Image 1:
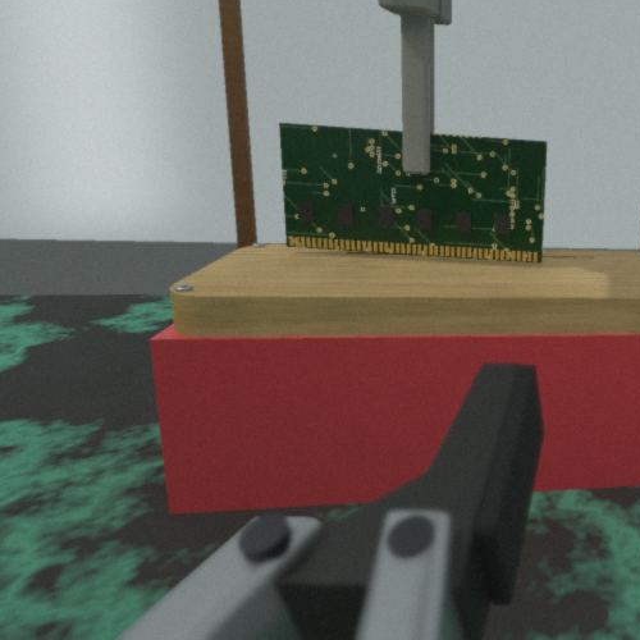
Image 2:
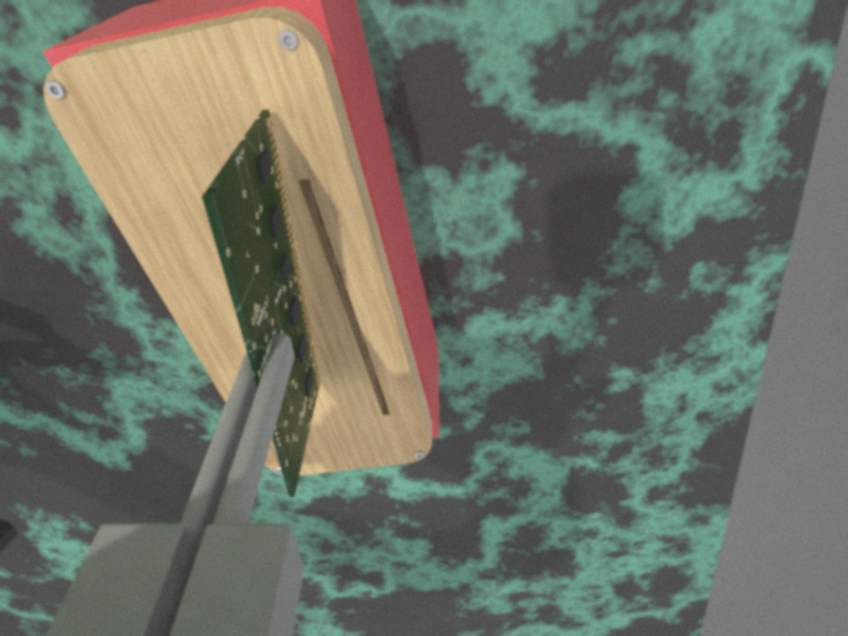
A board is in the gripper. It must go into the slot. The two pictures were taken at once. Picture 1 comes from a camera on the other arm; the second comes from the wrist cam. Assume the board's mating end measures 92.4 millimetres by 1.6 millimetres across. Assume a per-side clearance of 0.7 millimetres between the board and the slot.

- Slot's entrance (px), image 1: [475, 255]
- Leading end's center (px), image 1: [415, 254]
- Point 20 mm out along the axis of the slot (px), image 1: [475, 204]
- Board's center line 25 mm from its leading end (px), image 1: [415, 186]
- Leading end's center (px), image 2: [296, 271]
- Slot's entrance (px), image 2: [351, 316]
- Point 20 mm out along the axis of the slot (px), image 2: [344, 361]
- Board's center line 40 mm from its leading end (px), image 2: [263, 369]
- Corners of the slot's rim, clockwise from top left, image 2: [299, 184], [310, 182], [389, 412], [381, 413]
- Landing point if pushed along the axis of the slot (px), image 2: [298, 266]
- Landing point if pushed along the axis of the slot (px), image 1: [415, 260]

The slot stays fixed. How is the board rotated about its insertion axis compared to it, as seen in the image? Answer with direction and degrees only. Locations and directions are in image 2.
clockwise 10 degrees

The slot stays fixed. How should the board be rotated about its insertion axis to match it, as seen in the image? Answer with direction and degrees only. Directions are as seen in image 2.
counterclockwise 10 degrees

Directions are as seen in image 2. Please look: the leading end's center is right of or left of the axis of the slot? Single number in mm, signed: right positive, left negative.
-19

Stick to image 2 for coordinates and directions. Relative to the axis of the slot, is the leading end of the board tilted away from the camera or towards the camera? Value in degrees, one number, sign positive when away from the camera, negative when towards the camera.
0

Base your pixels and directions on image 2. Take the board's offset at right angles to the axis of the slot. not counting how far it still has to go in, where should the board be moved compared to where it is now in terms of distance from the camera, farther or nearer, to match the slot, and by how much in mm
farther, 14 mm

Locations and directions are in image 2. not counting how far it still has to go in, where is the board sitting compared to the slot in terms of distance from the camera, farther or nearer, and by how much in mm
nearer, 14 mm
